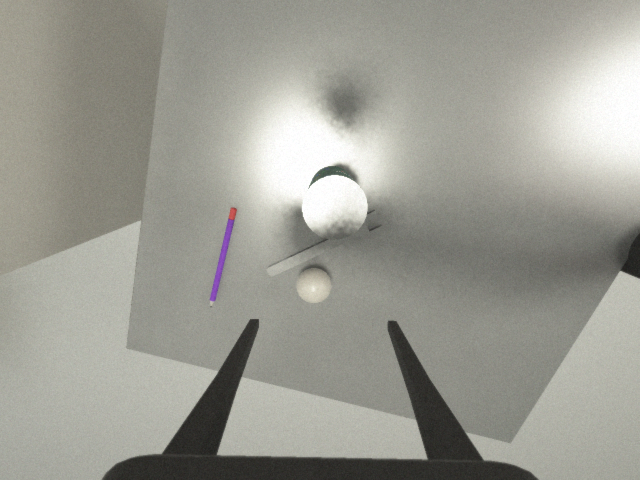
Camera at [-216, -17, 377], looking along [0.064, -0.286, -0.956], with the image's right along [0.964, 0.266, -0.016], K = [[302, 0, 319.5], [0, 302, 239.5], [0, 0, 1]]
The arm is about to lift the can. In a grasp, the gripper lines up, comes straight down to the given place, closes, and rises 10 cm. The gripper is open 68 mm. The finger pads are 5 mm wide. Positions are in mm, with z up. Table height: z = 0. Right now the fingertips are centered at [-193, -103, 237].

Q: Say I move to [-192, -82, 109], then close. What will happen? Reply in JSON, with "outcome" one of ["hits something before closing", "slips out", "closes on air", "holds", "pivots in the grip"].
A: {"outcome": "slips out"}
